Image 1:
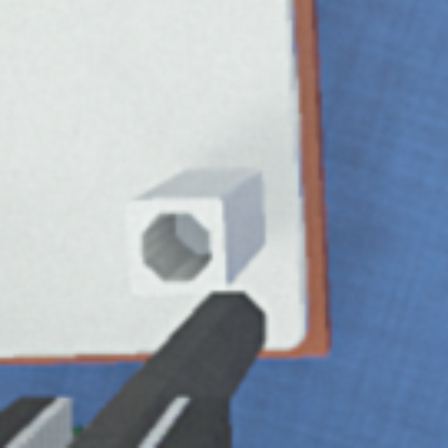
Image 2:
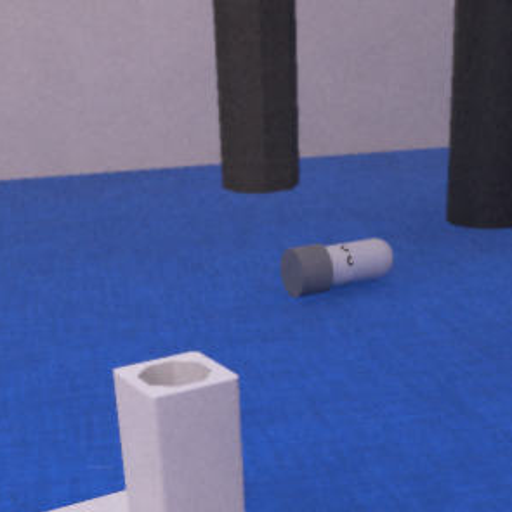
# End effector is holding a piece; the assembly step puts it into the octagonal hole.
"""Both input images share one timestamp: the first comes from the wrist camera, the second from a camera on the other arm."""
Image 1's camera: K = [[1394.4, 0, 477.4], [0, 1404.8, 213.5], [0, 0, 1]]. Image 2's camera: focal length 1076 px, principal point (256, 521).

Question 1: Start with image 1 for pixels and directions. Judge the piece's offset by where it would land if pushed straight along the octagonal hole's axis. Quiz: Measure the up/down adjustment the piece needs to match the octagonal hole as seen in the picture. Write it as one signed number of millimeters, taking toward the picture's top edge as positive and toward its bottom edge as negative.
+6.7 mm
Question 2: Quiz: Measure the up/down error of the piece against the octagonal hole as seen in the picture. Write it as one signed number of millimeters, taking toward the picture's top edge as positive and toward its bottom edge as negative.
-6.7 mm
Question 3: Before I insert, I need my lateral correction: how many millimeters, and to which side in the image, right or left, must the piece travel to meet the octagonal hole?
14.0 mm, left
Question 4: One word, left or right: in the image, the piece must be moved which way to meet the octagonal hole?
left
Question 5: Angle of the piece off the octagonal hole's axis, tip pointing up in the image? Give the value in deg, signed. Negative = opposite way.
0
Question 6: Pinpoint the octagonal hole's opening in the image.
(176, 247)
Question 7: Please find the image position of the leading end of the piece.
(229, 327)
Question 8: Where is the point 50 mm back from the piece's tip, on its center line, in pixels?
(151, 428)
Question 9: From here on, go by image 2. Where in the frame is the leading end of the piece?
(261, 186)
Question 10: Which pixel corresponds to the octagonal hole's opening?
(175, 373)
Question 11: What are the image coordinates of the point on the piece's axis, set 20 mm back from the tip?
(256, 45)
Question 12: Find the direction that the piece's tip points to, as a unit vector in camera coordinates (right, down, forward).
[0.04, 0.88, 0.47]
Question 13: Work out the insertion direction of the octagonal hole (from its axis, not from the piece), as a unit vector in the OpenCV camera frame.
[0.04, 0.88, 0.47]
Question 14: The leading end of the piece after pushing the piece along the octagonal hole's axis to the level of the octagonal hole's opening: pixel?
(267, 368)
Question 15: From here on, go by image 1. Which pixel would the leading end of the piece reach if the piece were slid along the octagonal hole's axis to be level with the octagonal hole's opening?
(260, 286)
